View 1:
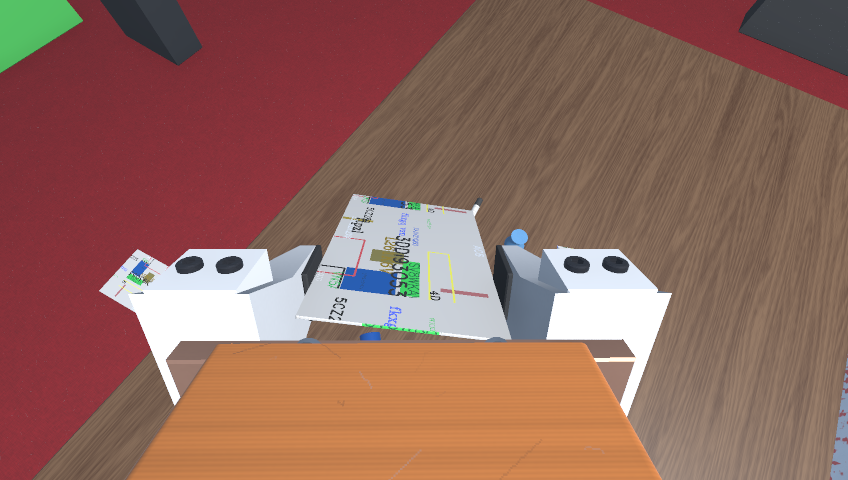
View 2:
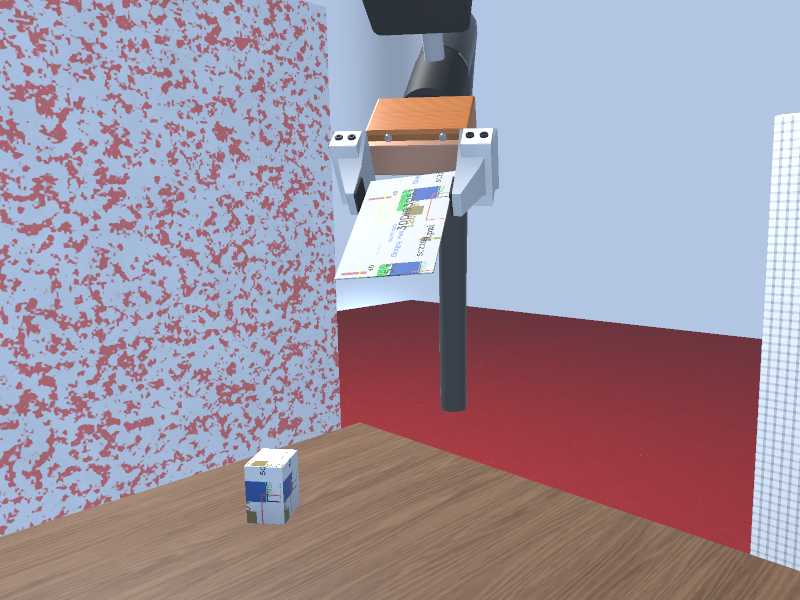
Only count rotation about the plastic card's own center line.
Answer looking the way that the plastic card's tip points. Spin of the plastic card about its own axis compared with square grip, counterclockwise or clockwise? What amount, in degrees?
clockwise, 8°
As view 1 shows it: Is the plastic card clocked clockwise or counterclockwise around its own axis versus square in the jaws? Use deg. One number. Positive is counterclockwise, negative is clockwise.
-8
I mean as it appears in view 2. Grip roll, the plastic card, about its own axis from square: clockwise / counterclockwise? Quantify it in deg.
counterclockwise, 8°
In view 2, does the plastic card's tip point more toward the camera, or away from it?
toward
